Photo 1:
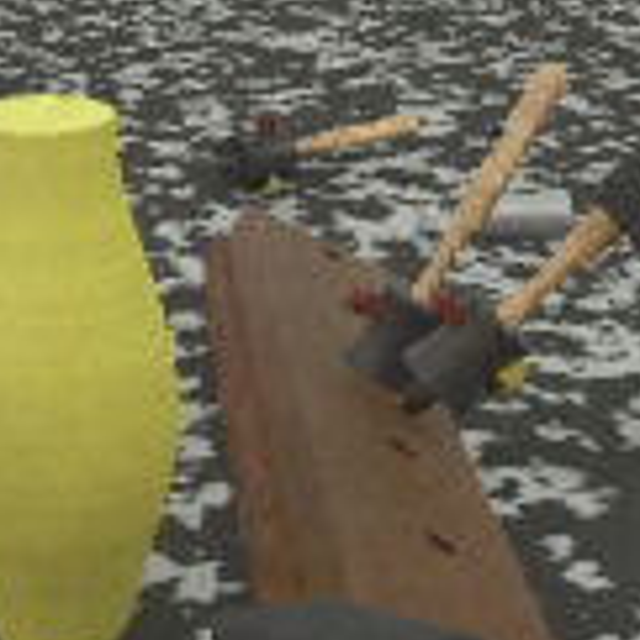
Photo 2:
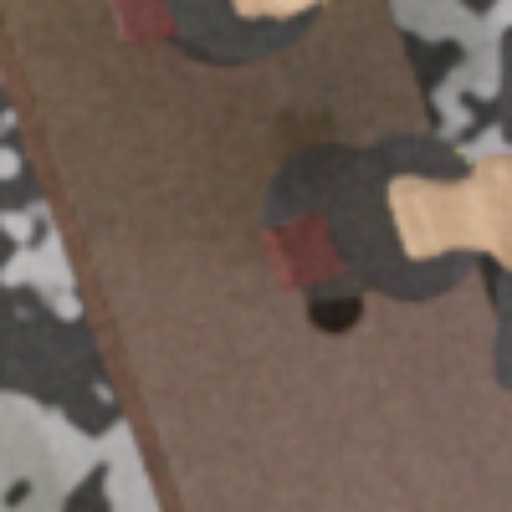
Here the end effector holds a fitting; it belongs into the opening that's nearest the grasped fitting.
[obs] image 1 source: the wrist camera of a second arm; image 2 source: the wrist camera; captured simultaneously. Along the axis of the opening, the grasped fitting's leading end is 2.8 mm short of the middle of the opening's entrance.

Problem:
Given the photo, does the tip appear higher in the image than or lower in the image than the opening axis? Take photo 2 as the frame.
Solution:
higher
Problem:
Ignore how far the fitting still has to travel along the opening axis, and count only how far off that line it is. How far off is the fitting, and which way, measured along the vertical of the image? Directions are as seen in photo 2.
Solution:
7.4 mm toward the top
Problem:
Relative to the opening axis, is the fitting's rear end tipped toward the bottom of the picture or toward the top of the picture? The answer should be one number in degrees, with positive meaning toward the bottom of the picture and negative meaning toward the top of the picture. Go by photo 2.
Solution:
-3
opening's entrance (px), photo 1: x=406, y=448
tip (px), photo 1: x=404, y=411
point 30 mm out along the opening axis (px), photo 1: x=507, y=283
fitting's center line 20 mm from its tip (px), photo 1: x=498, y=324
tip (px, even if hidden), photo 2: x=305, y=222
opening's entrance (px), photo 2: x=335, y=304
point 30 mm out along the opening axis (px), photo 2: x=394, y=328
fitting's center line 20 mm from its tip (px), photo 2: x=406, y=217
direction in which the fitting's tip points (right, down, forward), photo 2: [-0.52, -0.01, 0.85]
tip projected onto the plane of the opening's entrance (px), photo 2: x=301, y=221
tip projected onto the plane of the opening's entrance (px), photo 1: x=395, y=425
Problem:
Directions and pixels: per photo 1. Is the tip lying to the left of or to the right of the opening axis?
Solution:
left
